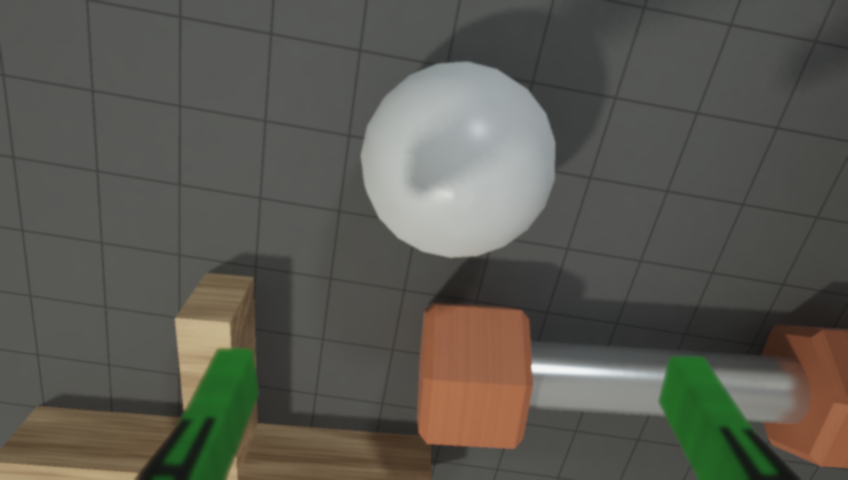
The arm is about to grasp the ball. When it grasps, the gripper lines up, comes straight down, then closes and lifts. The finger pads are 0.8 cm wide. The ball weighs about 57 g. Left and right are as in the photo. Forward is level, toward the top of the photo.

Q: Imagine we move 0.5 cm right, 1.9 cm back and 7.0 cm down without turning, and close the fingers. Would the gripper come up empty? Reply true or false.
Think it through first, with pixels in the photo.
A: Open fingertips: (337, 276) and (584, 281)
Their height above the table: 4.0 cm
Way in: clear.
Between the pads: nothing. They close 0.3 cm to the side of it.
Answer: true
